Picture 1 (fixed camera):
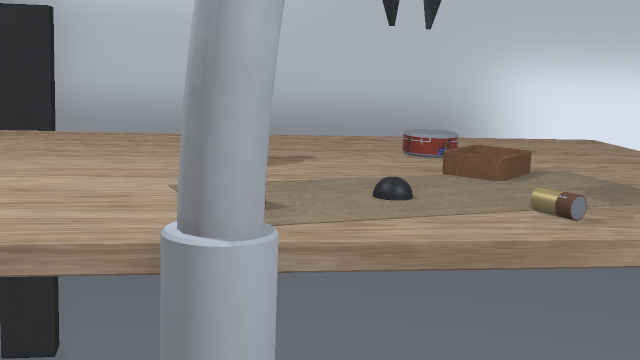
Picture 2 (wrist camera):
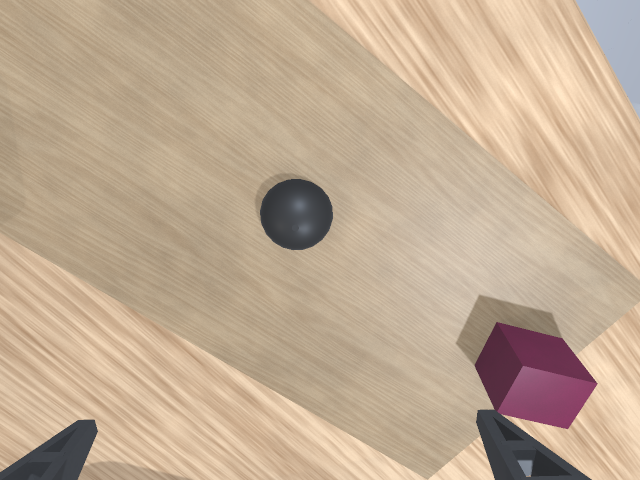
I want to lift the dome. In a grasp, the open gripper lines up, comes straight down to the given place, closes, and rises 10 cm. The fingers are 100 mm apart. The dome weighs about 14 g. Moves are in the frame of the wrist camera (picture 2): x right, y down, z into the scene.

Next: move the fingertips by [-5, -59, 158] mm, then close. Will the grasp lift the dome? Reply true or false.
false

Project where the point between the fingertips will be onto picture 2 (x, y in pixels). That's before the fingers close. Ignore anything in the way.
[296, 220]

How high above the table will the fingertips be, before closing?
15 mm

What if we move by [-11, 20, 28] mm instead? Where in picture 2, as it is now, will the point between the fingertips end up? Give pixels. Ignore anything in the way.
[259, 452]

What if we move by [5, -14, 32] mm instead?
[309, 343]

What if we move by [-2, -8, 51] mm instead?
[290, 348]

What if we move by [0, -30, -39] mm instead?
[272, 333]

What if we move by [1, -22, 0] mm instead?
[289, 335]
